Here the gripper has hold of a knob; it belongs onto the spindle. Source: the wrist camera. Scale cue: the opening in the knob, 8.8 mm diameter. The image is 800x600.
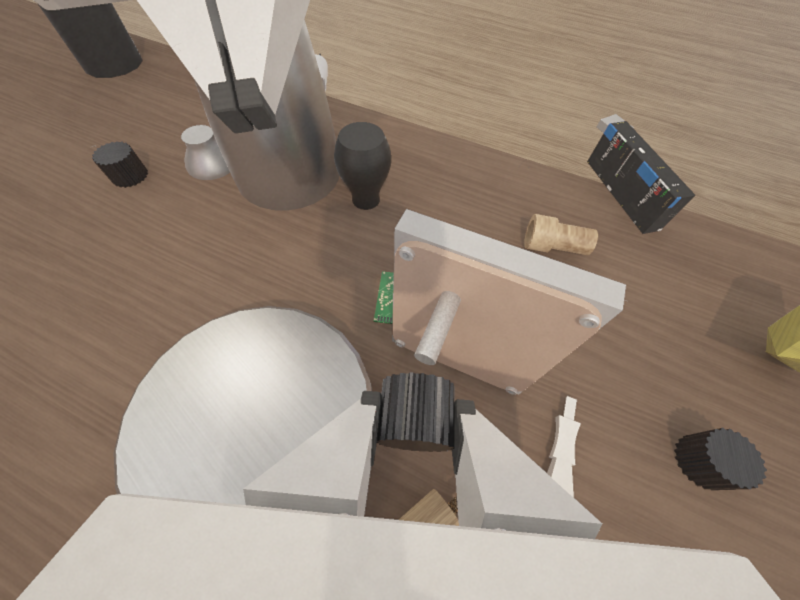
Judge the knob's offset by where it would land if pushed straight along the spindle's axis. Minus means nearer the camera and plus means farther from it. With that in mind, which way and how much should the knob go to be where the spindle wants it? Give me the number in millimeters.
-7.6 mm
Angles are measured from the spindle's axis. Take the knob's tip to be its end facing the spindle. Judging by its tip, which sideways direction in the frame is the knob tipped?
Left
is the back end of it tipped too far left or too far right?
right
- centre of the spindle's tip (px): (424, 359)
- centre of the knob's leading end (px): (418, 384)
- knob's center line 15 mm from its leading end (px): (416, 424)
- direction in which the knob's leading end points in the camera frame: [0.08, -0.86, 0.50]
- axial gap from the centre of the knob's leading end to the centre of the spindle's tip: 7.5 mm
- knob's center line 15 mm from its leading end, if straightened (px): (402, 421)
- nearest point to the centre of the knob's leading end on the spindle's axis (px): (417, 377)
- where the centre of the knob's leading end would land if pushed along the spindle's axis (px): (425, 367)
